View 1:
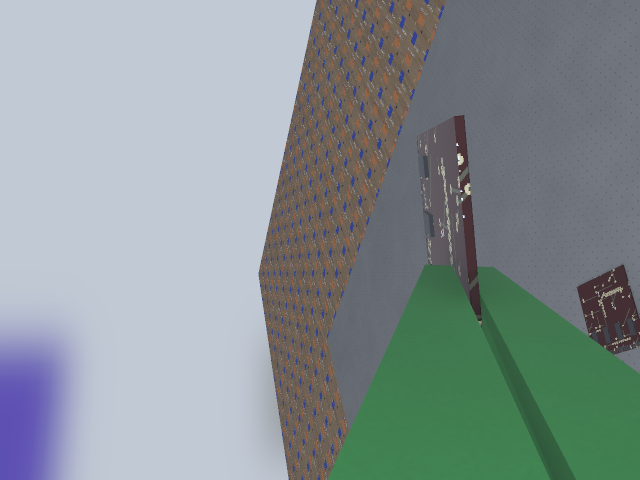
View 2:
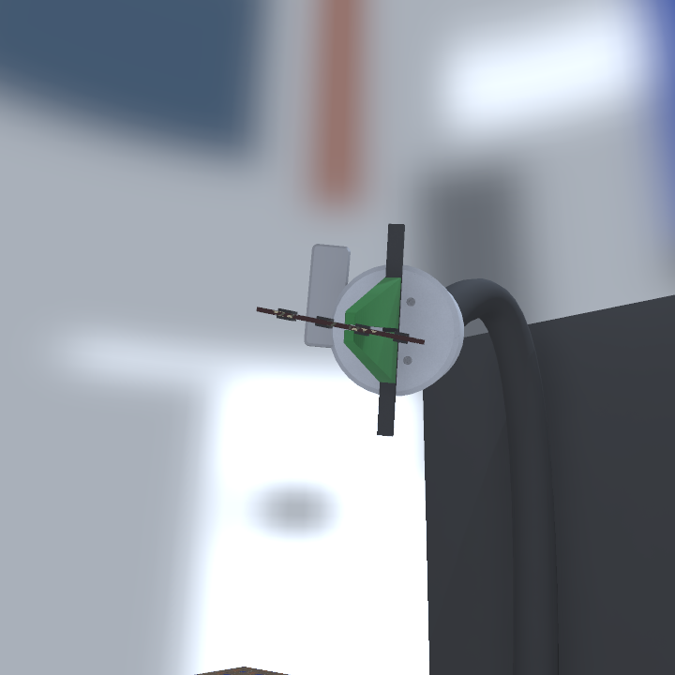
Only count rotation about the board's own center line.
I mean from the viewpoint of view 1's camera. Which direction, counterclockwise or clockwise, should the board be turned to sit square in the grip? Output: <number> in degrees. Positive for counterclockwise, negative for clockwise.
-8.2

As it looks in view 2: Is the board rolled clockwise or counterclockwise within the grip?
Clockwise

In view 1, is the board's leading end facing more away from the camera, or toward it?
Away

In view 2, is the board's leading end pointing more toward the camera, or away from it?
Toward
